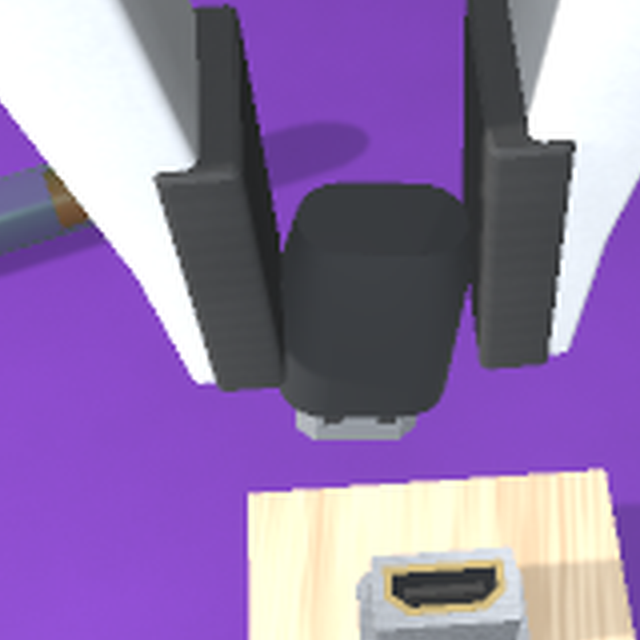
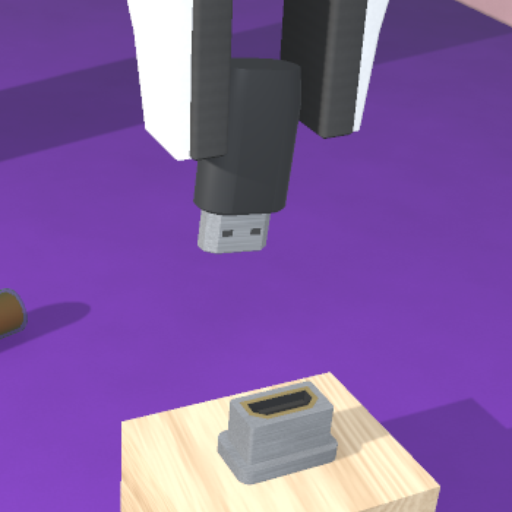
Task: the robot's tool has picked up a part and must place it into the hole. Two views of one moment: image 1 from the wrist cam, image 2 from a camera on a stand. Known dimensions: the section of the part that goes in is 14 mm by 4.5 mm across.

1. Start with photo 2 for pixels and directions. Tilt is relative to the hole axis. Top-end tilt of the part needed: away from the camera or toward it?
The top end needs tilting 6° toward the camera.

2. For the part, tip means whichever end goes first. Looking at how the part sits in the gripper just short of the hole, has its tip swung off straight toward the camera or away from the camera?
Its tip has swung 6° toward the camera.

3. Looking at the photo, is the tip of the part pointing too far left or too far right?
It's pointing too far left.

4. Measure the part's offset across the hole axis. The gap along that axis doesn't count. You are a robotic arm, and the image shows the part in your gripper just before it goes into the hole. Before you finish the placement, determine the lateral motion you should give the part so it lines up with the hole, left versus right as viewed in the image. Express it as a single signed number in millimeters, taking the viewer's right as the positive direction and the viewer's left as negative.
+12.9 mm

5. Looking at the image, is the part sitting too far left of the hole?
Yes

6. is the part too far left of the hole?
yes
